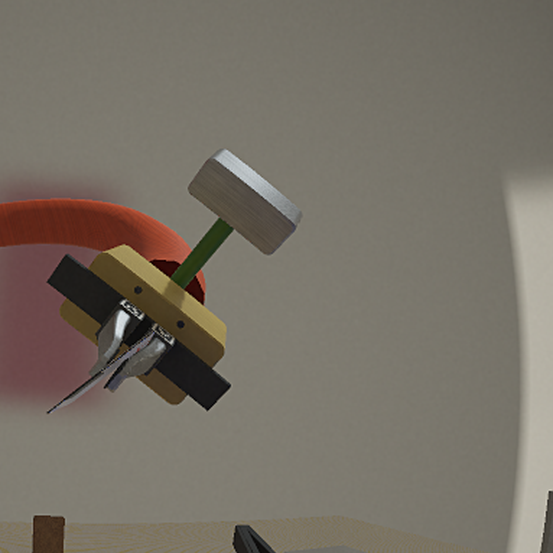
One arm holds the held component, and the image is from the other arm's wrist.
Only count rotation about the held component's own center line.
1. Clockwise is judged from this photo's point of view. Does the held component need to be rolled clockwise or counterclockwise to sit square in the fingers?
Counterclockwise
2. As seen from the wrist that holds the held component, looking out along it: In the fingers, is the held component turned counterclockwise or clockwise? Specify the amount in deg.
14° counterclockwise
